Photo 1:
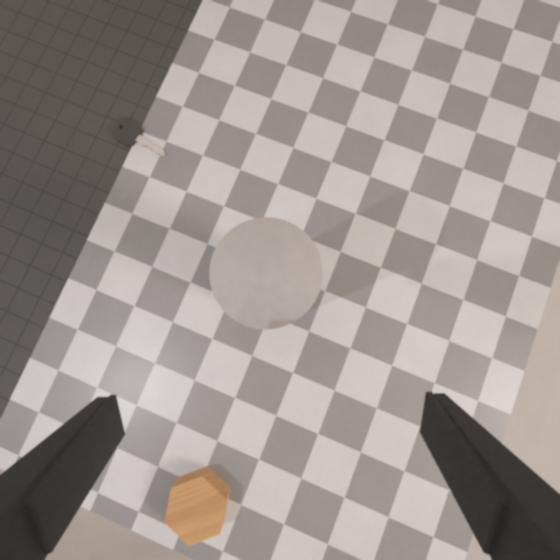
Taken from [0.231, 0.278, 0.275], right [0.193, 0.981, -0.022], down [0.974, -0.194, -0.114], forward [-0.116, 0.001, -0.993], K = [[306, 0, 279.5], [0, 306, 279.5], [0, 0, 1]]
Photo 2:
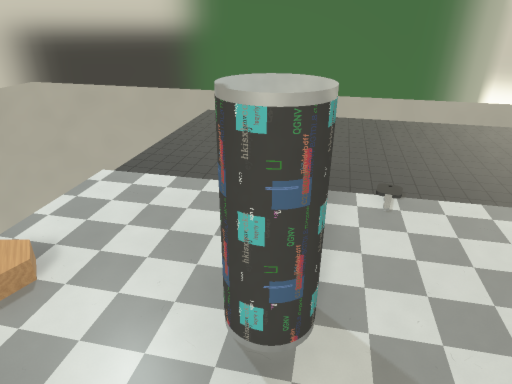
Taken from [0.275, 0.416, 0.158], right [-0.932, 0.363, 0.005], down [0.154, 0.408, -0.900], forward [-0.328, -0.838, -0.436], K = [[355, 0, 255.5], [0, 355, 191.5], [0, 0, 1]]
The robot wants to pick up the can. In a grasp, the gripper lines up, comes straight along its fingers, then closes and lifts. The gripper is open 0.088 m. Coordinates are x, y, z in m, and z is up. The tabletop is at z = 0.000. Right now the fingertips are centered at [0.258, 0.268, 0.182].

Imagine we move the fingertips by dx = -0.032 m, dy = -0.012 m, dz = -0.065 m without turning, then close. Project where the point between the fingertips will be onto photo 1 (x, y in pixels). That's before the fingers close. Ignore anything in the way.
[242, 314]

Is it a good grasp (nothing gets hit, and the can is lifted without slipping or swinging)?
No

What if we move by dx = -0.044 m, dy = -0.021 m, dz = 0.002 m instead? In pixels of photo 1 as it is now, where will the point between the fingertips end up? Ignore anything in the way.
[175, 279]

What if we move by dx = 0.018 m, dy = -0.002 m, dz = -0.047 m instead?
[279, 420]

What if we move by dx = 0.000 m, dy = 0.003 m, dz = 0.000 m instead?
[280, 411]

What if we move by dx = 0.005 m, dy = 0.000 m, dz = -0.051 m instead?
[278, 387]
